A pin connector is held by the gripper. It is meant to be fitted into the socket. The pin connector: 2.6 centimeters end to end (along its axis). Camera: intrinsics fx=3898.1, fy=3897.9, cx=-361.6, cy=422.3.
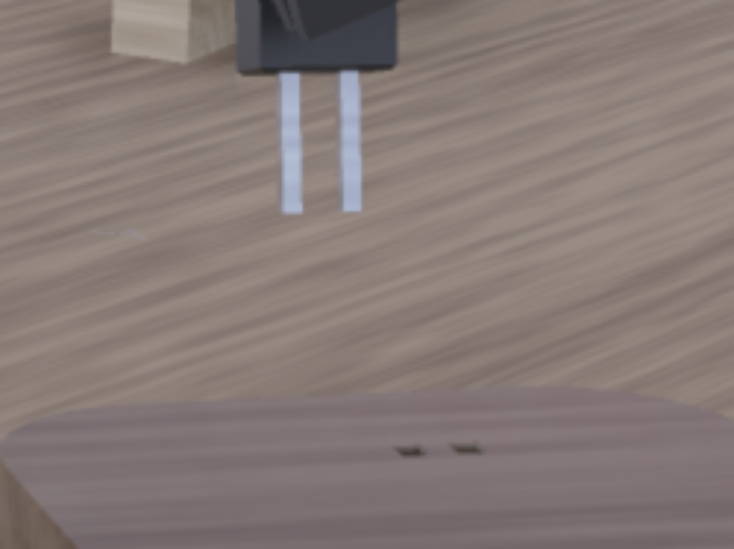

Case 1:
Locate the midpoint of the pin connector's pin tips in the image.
(319, 211)
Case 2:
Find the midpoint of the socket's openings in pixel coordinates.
(440, 449)
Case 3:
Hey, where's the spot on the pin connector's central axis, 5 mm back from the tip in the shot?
(317, 123)
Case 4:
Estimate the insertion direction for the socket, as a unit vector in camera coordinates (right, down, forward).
[-0.01, 0.95, 0.31]
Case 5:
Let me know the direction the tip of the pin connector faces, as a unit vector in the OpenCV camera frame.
[0.03, 1.00, 0.04]
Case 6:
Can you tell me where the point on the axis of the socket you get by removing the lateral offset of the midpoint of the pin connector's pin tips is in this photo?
(461, 190)
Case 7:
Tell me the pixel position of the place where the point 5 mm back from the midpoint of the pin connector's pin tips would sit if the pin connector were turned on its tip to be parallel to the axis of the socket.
(325, 125)
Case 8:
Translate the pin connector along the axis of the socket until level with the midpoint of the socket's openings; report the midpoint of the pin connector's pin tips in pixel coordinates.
(301, 476)
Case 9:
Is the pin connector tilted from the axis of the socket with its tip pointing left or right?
right
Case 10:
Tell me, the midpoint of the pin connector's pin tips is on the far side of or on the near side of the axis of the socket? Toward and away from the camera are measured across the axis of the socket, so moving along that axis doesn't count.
near side
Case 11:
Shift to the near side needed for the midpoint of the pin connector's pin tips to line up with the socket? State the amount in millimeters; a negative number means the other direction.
-7.2
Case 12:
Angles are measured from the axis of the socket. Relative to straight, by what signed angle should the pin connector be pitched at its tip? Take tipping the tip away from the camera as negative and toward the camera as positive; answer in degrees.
-14.6°
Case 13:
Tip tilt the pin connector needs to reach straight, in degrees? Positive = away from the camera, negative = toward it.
+14.6°
